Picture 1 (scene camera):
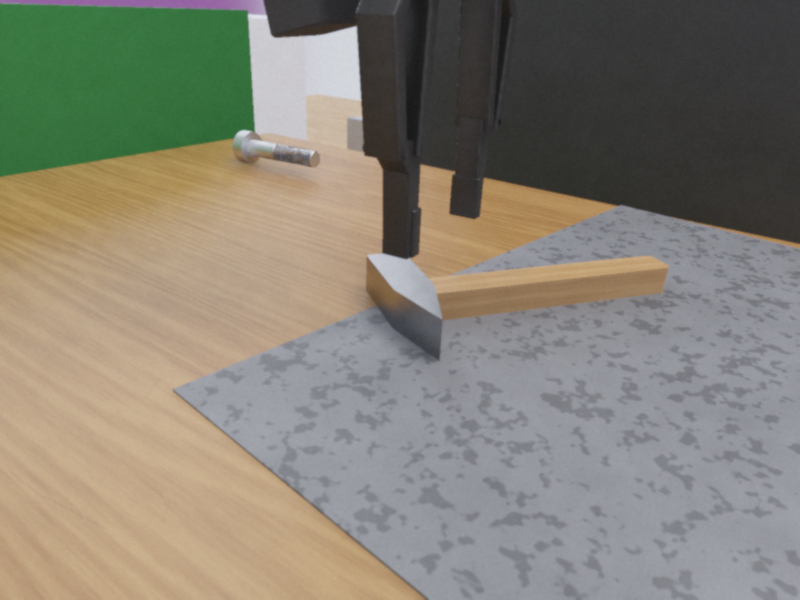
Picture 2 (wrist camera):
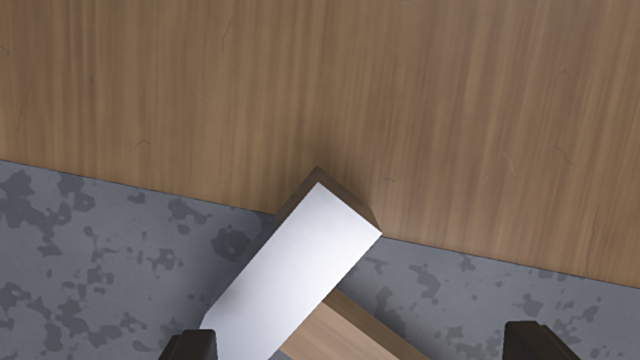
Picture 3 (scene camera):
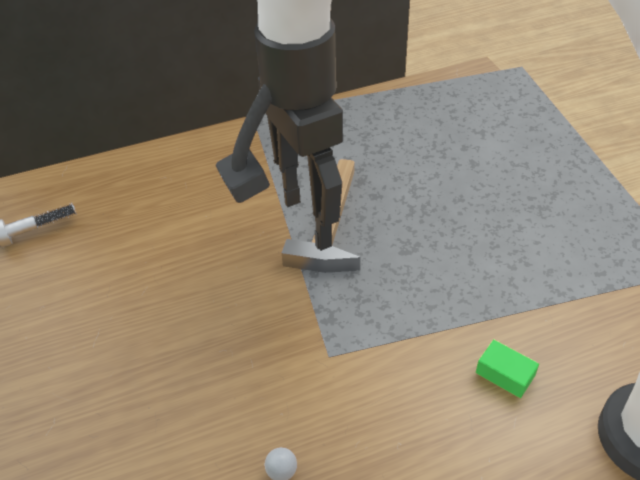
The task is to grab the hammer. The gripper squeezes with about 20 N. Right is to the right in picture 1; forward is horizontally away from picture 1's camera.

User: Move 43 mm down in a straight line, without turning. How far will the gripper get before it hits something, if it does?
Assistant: About 19 mm
